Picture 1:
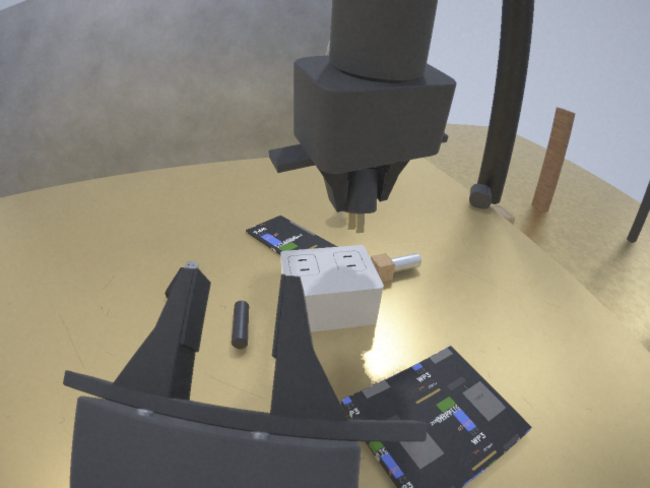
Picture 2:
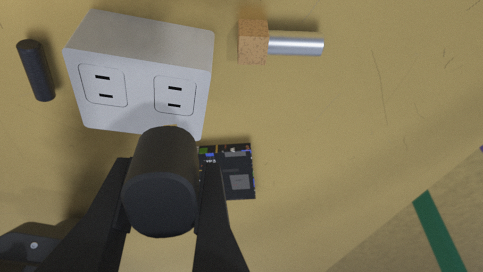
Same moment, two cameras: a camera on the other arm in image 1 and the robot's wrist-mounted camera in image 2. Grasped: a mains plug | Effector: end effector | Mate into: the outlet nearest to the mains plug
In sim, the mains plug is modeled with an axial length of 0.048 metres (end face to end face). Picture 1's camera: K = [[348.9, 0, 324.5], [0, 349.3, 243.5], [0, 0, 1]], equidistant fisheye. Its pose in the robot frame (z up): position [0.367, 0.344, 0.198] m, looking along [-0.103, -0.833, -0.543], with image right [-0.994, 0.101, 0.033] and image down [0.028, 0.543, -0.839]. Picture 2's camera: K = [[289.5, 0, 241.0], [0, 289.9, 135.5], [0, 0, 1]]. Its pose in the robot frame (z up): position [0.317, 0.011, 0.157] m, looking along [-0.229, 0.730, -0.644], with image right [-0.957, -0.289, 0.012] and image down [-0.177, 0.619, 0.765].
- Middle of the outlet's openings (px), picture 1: (349, 261)
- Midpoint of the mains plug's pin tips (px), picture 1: (355, 231)
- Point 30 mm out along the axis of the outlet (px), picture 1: (352, 228)
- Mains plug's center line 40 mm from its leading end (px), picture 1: (357, 177)
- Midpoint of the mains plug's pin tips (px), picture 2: (172, 136)
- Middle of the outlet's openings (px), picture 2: (174, 97)
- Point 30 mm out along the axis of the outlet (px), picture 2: (166, 139)
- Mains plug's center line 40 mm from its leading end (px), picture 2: (163, 193)
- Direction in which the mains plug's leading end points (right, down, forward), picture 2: [-0.12, -0.53, 0.84]
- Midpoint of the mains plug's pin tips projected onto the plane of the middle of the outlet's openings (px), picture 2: (179, 98)
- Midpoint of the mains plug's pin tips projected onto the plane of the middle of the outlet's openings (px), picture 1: (352, 261)
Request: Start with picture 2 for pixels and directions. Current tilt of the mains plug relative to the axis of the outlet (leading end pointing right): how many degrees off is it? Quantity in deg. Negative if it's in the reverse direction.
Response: -1
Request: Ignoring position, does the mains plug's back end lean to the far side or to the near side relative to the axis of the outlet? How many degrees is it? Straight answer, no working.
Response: Near side, 19°
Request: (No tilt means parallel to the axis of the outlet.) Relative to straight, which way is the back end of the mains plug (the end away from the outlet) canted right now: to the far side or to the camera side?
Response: Camera side
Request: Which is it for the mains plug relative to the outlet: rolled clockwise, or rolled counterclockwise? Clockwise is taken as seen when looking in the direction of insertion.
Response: Counterclockwise
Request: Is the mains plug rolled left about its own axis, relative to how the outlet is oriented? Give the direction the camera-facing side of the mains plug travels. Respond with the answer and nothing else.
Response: Yes
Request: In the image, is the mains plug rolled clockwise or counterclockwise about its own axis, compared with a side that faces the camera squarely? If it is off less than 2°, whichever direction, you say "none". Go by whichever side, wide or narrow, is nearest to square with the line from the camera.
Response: Counterclockwise
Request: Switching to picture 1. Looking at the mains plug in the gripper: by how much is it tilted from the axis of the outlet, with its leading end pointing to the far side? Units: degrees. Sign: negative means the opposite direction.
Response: -18
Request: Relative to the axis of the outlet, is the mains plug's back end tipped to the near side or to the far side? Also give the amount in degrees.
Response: Far side, 18°
